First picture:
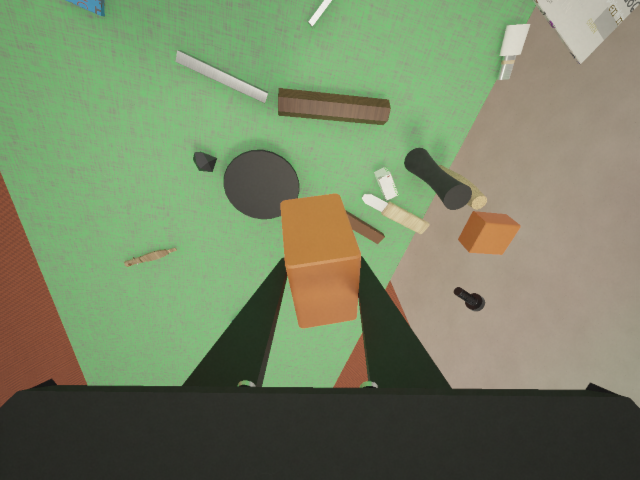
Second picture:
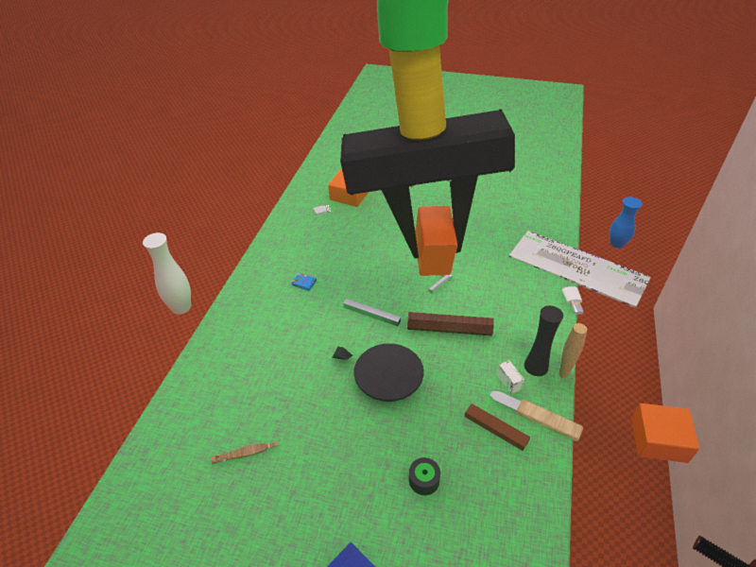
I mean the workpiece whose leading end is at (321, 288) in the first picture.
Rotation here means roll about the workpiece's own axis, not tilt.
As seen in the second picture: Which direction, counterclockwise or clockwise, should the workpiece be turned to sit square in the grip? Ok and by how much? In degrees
Counterclockwise, 10 degrees
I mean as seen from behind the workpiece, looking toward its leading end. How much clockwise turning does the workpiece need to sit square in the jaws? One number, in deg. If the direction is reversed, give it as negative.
+10
